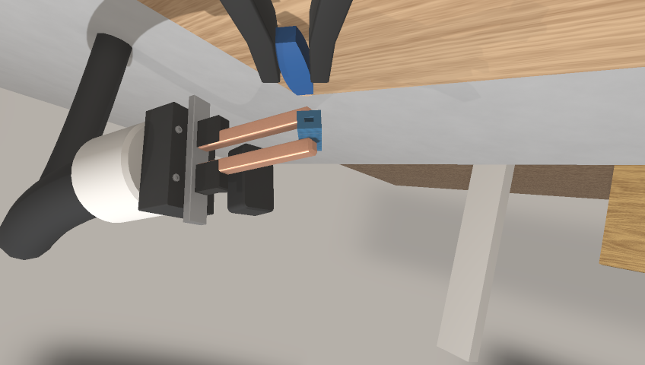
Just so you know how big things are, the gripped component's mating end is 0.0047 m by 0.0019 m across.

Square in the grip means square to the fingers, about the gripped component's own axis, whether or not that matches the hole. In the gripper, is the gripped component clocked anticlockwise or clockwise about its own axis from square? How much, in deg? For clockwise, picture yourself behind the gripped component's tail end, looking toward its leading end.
Unclear from this view: somewhere between 20° clockwise and 11° anticlockwise. I'd look again from closer, or from another side.
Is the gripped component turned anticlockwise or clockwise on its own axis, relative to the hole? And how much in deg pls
Can't tell exactly from this view: probably between 21° clockwise and 10° anticlockwise. A closer look or another angle would help.
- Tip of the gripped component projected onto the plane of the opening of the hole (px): (308, 116)
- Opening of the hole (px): (309, 119)
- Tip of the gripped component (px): (307, 94)
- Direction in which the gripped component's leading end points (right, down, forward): [0.14, 0.26, 0.96]
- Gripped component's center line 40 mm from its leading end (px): (289, 46)
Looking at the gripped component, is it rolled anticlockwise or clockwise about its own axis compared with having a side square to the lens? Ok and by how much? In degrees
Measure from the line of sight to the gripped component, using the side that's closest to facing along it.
Unclear from this view: probably between 28° clockwise and 3° anticlockwise. I'd look again from closer, or from another side.
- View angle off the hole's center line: 25°
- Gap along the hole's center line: 25 mm
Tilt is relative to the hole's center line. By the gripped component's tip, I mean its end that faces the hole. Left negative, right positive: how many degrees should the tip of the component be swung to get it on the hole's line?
-8°
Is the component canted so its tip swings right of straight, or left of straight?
Right
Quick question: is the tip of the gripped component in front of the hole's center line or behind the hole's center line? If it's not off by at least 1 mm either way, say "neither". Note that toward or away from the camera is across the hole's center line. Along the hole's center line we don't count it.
Behind
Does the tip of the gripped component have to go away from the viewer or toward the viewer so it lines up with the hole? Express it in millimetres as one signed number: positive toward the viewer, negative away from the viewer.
2
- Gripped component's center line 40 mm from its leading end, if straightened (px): (304, 45)
